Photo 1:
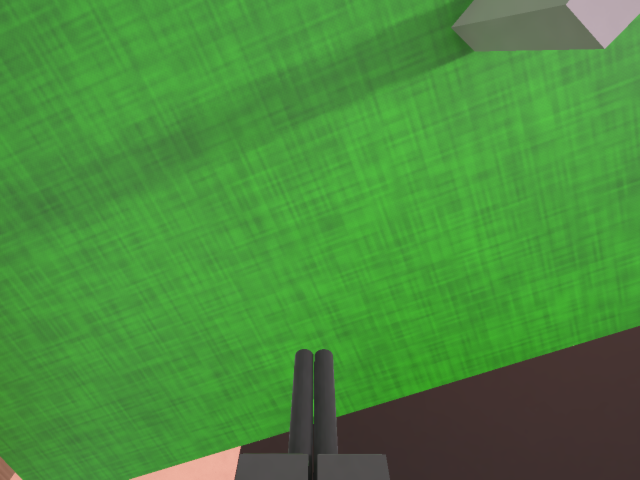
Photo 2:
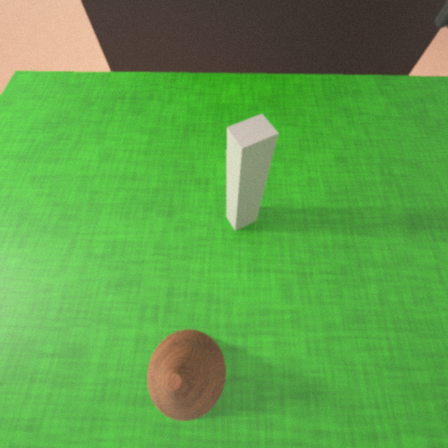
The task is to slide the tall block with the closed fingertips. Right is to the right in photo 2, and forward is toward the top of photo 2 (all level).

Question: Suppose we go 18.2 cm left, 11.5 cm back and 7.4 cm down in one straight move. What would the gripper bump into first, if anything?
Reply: The tall block
